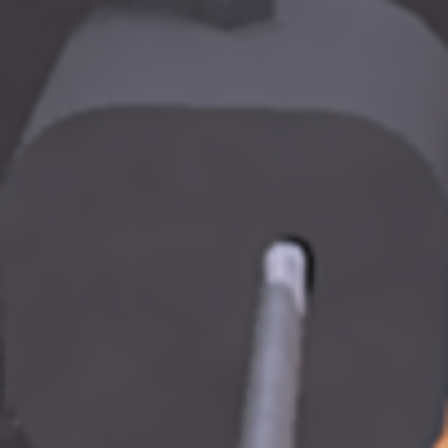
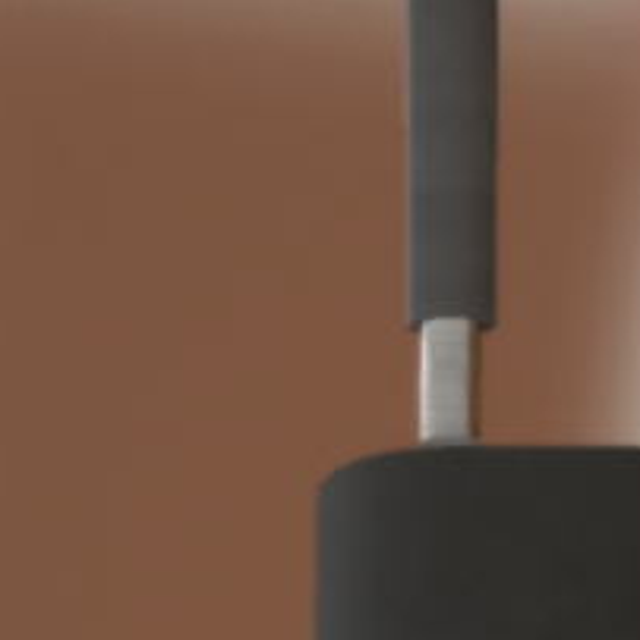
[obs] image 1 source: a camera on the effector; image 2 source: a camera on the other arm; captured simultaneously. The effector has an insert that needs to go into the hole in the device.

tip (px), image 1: [285, 273]
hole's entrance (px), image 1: [292, 269]
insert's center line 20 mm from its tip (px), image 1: [270, 411]
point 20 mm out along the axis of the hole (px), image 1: [266, 400]
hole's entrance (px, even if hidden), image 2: [494, 553]
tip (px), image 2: [450, 442]
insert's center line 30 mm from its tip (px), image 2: [451, 54]
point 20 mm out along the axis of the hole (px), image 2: [493, 275]
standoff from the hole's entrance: 7.9 mm
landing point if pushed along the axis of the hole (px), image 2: [450, 554]
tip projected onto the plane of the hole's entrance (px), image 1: [294, 226]
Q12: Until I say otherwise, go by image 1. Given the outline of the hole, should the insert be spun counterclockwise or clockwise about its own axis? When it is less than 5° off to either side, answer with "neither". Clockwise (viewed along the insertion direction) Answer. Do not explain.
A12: neither
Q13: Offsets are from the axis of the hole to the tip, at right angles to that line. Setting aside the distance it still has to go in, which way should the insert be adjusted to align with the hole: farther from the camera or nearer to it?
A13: Farther
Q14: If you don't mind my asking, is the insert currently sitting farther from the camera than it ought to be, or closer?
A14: closer
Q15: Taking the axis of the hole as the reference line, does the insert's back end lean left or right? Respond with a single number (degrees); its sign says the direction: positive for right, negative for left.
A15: +2
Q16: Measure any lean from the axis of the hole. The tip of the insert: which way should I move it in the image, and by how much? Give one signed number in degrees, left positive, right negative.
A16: -2°
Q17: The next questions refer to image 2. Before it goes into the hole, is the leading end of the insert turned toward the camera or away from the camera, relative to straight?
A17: toward
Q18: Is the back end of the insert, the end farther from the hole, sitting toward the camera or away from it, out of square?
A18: Away from it
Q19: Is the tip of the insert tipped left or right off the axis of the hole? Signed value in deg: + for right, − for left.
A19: 0
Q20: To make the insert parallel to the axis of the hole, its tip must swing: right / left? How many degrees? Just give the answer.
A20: 0°
